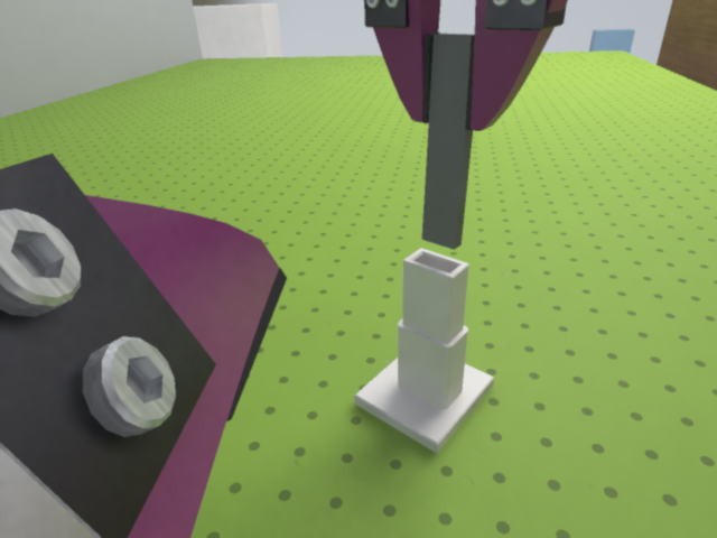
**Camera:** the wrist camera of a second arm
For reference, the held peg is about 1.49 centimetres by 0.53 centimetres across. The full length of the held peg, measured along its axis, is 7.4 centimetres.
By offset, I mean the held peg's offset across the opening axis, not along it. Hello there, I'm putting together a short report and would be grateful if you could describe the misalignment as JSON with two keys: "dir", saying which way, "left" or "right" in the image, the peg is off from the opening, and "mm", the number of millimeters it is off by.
{"dir": "right", "mm": 1.8}

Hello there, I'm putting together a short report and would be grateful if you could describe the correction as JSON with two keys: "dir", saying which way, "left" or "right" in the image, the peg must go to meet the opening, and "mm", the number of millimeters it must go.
{"dir": "left", "mm": 1.8}

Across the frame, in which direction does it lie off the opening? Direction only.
right

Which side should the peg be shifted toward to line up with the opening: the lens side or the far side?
the lens side

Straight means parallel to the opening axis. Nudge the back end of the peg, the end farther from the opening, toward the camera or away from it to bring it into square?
Toward the camera
